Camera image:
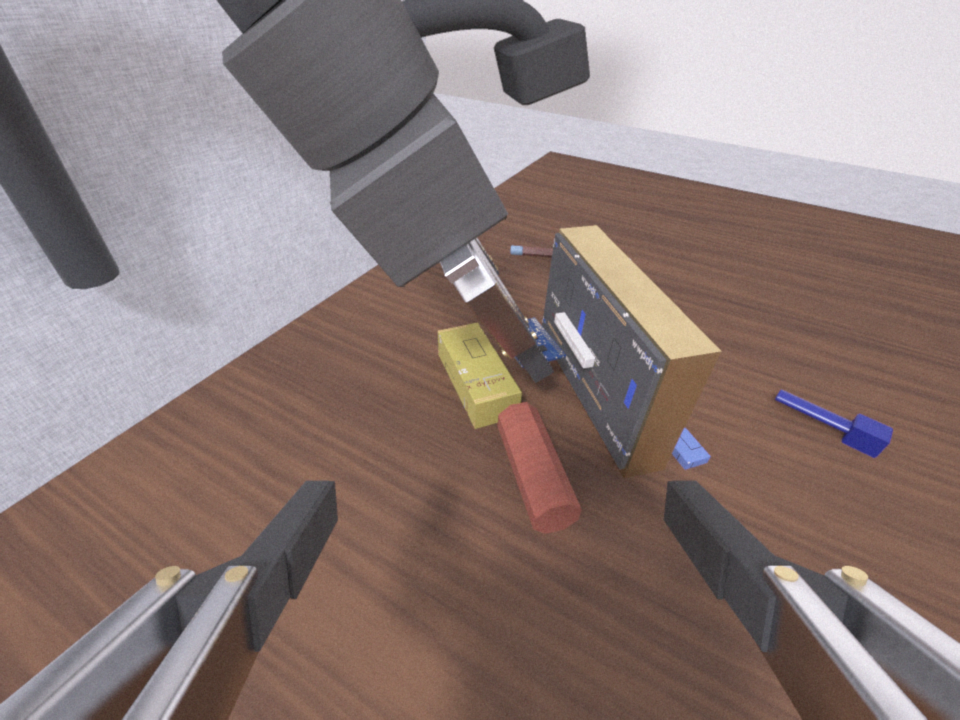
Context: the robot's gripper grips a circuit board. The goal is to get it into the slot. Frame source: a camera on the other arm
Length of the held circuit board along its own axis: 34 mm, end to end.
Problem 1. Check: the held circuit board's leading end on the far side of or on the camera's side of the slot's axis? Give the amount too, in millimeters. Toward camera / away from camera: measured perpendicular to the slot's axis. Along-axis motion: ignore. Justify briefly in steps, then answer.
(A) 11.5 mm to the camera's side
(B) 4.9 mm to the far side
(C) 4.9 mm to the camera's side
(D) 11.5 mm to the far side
Leading end at (549, 336), slot at (568, 339)
Gap along the axis ≈ 12.1 mm
Pushed straight in, it lands at (565, 334)
Its miss has a component of 2.7 px away from the camera
Scale that way ≈ 0.55 px/mm
Offset = 2.7 / 0.55 = 4.9 mm
So: B
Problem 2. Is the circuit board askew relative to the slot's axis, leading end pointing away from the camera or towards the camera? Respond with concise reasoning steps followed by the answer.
Leading end at (549, 336)
10 mm back along its center line: (537, 339)
If it were straight, that would be at (536, 338)
The difference has a component of 0.5 px towards the camera
At about 0.46 px/mm, that's 0.5 / 0.46 = 1.1 mm
Its back end leans asin(1.1 / 10) = 6° that way, so its leading end points away from the camera
So: away
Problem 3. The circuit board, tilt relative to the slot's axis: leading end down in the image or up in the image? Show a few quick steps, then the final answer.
Leading end at (549, 336)
10 mm back along its center line: (537, 339)
If it were straight, that would be at (536, 338)
The difference has a component of 1.2 px down in the image
At about 1.39 px/mm, that's 1.2 / 1.39 = 0.9 mm
Its back end leans asin(0.9 / 10) = 5° that way, so its leading end points up in the image
So: up
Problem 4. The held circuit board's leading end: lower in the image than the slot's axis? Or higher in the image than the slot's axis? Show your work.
Leading end at (549, 336), slot at (568, 339)
Gap along the axis ≈ 12.1 mm
Pushed straight in, it lands at (565, 334)
Its miss has a component of 6.0 px up in the image
Scale that way ≈ 1.38 px/mm
Offset = 6.0 / 1.38 = 4.3 mm
So: higher
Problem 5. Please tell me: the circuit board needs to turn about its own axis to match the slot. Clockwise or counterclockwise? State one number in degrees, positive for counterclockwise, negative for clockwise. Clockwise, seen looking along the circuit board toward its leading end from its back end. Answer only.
-1
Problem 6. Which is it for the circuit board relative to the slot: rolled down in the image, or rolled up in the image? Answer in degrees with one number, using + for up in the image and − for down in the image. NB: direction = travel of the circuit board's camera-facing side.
1
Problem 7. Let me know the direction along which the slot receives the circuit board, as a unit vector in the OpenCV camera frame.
[0.97, -0.14, 0.21]
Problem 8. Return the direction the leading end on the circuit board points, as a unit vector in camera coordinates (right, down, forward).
[0.93, -0.23, 0.30]
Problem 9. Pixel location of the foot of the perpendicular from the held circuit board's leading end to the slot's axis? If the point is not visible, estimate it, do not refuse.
(553, 341)
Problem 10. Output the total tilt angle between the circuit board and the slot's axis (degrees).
8°
